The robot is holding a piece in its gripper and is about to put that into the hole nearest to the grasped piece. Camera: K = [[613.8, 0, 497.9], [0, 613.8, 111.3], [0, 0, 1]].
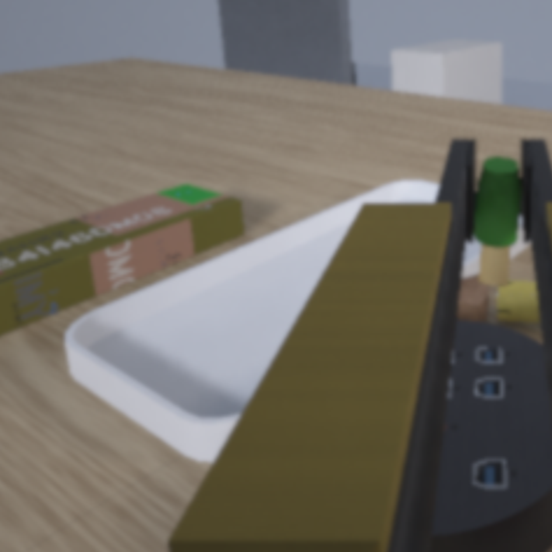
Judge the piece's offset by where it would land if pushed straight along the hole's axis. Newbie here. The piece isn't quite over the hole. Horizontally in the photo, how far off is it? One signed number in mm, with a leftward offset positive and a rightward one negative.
-1.1 mm
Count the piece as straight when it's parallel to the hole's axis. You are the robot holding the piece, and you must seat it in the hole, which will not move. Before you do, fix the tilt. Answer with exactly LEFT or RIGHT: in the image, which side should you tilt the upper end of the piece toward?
LEFT
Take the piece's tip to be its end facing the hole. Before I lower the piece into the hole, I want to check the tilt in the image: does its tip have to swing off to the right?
Yes
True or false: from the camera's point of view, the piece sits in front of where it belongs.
True
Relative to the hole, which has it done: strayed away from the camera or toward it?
toward
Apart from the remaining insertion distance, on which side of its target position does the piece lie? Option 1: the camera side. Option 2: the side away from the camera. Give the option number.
1
